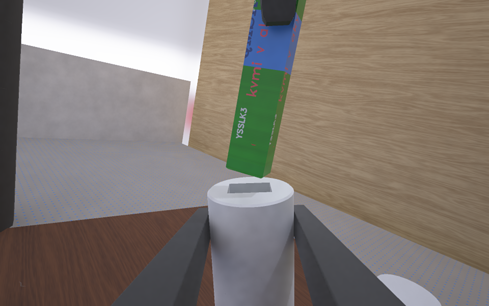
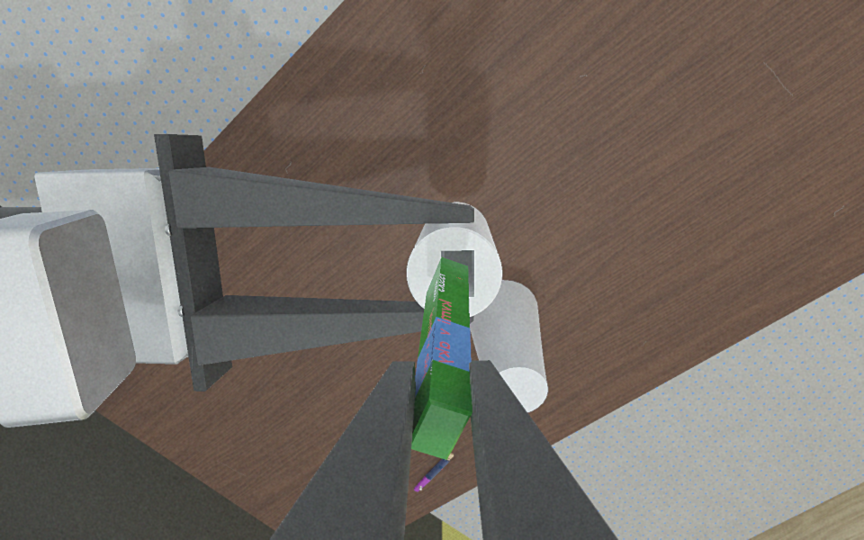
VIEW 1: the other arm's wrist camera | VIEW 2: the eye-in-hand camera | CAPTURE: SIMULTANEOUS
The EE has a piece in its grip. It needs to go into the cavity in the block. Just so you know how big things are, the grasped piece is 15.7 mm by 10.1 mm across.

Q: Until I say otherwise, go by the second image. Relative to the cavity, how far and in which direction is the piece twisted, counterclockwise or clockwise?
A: It's twisted 22° clockwise.
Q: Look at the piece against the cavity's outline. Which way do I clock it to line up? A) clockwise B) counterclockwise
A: B
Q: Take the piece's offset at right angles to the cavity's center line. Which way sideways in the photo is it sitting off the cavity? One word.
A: left
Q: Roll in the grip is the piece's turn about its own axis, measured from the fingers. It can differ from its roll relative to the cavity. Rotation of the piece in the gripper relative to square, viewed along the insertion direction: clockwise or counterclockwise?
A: Clockwise
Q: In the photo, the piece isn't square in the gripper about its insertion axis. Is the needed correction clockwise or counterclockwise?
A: Counterclockwise
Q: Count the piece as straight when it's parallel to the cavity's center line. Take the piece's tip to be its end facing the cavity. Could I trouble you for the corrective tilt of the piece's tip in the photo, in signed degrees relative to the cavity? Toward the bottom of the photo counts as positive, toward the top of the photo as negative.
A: +12°
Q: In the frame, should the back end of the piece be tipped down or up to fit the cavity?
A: up
